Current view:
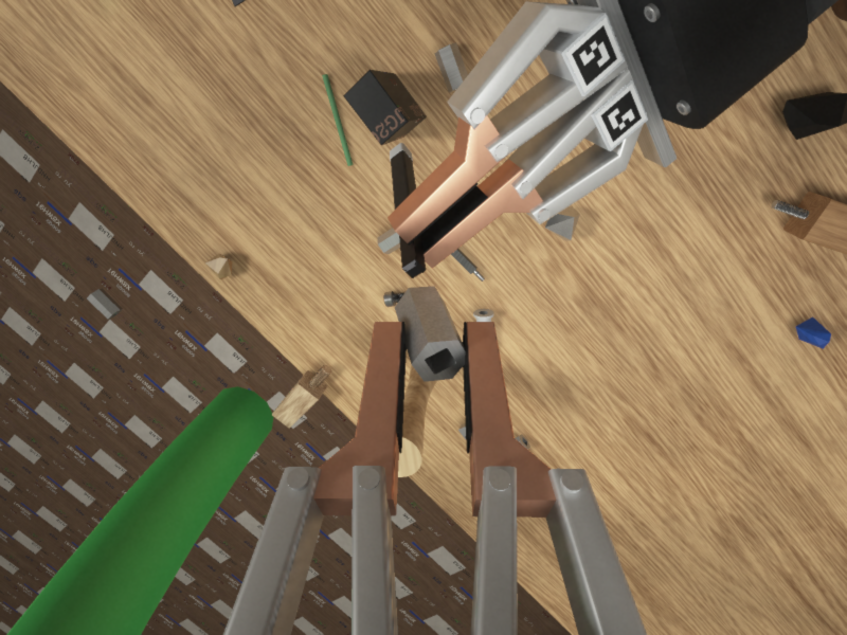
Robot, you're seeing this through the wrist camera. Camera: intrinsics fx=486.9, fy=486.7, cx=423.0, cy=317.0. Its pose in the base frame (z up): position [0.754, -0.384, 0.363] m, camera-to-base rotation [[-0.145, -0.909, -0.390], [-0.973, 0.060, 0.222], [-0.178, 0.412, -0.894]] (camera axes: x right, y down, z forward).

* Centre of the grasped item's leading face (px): [419, 305]
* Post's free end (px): [414, 271]
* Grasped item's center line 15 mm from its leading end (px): [431, 336]
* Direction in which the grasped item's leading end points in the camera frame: [-0.22, -0.59, 0.78]
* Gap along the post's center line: 26.1 mm
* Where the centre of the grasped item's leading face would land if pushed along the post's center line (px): [413, 252]
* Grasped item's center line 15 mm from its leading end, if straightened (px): [424, 342]
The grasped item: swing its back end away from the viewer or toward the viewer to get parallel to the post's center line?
Away
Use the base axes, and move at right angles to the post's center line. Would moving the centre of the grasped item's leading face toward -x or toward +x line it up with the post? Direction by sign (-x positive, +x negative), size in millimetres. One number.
7.9
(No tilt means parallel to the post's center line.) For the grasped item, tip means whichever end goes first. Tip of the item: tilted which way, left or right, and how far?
8.1° to the left
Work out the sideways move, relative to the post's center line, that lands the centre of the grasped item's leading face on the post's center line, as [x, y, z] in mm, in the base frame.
[-7.9, 1.5, -3.0]
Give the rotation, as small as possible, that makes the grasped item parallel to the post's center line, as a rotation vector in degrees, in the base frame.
[-8, -6, -5]
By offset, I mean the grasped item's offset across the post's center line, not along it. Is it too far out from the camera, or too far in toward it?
Too far in toward the camera, 8.6 mm.
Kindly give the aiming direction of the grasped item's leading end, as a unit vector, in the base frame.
[0.27, 0.35, -0.90]
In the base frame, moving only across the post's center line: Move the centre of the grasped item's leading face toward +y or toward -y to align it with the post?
+y
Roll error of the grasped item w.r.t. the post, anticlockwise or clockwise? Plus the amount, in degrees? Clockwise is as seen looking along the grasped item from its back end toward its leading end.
11.8° clockwise
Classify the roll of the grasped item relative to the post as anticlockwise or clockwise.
Clockwise
